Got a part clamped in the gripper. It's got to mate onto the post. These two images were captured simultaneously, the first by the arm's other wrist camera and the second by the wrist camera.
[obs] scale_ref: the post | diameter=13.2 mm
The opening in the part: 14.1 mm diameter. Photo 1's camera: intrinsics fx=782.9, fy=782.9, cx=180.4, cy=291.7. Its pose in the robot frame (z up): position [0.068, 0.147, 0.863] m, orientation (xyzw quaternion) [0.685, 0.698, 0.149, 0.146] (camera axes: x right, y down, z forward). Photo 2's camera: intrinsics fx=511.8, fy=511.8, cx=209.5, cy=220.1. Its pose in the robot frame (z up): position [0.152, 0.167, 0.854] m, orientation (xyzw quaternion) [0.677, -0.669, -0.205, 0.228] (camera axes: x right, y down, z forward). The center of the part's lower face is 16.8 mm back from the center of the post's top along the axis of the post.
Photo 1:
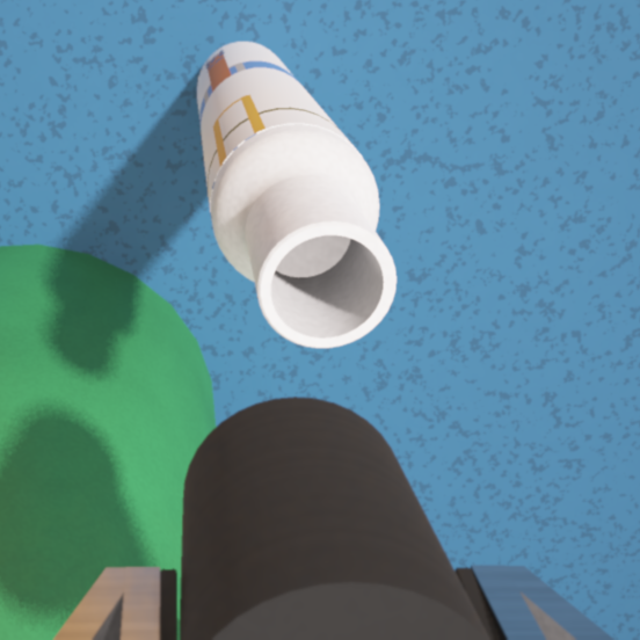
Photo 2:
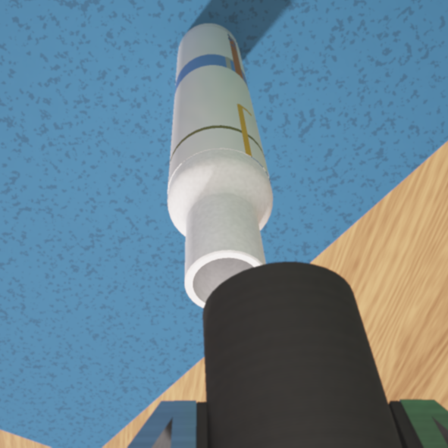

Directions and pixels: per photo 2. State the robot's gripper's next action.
Swing the part's back end 8° closer to the camera, pivoting on its leading end. Move the part 6.4 mm left and 10.4 mm farther from the camera. Then guide it straight on.
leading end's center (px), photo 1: [292, 496]
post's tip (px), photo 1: [327, 288]
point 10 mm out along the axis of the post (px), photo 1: [347, 336]
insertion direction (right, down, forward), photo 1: [0.00, -0.41, 0.91]
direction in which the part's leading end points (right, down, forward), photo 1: [0.02, -0.28, 0.96]
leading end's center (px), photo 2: [277, 310]
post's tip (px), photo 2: [226, 283]
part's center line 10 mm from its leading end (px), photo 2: [291, 388]
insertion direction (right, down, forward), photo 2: [-0.03, -0.58, 0.81]
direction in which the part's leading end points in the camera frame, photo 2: [-0.05, -0.69, 0.72]
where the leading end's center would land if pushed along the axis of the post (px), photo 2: [262, 226]
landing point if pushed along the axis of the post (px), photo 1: [270, 389]
